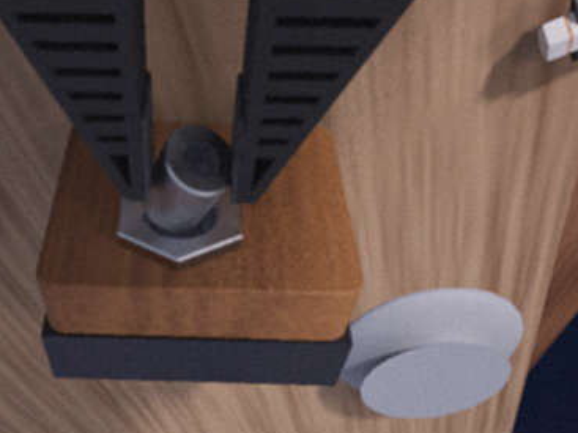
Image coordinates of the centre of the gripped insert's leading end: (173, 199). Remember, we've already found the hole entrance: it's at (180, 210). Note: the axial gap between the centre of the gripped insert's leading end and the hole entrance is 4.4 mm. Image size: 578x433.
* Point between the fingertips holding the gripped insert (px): (191, 177)
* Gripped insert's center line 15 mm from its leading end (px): (193, 170)
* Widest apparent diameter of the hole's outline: 74 px
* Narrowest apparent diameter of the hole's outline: 49 px
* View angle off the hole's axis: 50 degrees
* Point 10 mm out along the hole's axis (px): (180, 178)
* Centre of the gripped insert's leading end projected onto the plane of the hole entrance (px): (173, 213)
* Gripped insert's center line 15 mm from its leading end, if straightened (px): (173, 147)
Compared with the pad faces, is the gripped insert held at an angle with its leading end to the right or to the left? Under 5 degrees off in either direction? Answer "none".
Left
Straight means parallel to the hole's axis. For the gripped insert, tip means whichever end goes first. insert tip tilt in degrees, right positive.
-18
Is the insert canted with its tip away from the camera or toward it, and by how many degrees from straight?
Tip away from the camera, 24°
